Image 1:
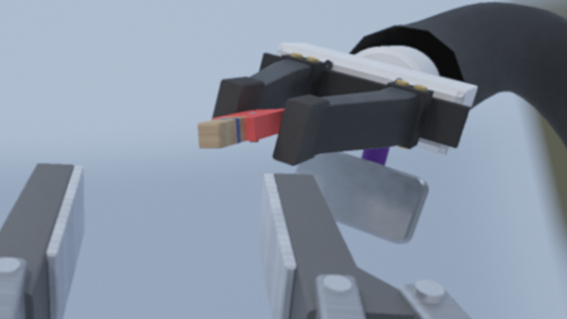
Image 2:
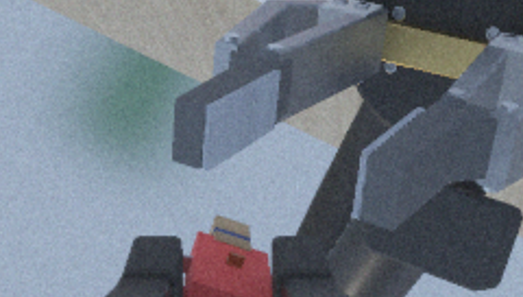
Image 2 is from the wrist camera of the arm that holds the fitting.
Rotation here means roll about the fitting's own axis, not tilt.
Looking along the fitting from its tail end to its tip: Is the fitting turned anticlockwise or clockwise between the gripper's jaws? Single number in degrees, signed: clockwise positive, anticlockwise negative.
19
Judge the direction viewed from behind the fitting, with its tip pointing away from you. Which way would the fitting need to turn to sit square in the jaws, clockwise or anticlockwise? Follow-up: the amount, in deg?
anticlockwise, 19 degrees
